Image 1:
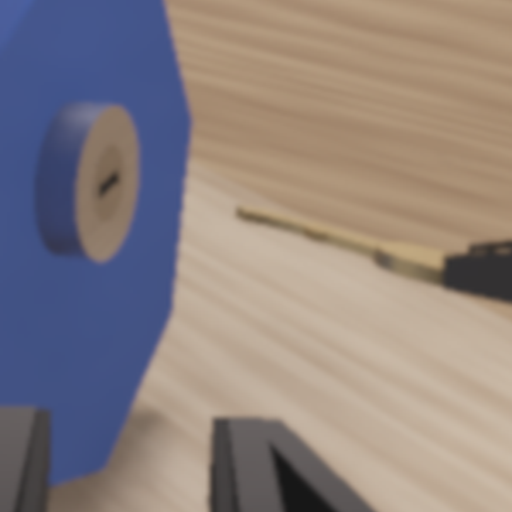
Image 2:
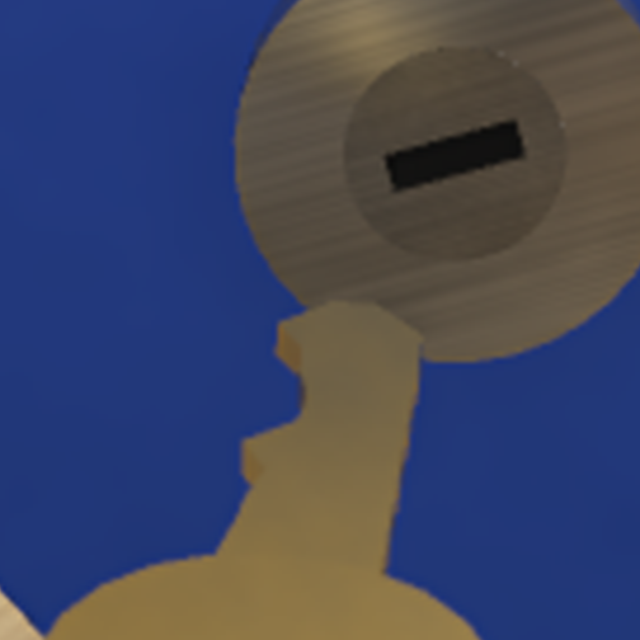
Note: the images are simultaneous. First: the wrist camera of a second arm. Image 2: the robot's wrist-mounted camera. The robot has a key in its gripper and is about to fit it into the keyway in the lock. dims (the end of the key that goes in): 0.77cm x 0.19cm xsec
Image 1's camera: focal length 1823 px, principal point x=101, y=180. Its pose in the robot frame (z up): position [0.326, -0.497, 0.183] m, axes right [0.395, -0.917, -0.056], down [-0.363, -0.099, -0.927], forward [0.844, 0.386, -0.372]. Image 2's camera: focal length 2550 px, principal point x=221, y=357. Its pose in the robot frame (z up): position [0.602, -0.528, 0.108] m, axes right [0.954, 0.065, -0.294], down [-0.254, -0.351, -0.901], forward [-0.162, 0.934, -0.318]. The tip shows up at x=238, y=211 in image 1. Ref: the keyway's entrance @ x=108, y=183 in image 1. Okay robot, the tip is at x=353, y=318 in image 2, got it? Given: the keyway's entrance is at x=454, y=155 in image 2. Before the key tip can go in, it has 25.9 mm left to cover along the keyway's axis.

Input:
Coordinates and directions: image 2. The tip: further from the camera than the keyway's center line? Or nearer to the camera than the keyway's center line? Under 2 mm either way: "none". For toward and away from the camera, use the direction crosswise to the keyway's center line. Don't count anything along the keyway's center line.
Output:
none
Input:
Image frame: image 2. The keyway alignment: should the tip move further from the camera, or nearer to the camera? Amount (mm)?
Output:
Nearer, 1.4 mm
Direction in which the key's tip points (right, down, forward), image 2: [0.15, -0.48, 0.86]
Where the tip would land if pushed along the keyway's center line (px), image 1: x=95, y=194
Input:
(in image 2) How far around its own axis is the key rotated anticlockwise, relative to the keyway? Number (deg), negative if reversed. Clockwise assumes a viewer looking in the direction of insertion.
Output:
-19
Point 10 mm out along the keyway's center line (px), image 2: x=457, y=203
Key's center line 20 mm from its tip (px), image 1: x=349, y=242
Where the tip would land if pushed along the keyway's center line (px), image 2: x=363, y=177
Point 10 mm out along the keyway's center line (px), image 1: x=162, y=189
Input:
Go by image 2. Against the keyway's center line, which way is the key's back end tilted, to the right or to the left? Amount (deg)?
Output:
Left, 5°
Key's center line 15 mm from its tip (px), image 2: x=319, y=466
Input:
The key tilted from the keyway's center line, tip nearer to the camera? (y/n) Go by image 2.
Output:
Yes
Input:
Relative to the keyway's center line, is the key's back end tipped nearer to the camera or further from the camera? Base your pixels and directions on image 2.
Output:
Further
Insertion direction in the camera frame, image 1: [-0.91, -0.10, 0.39]
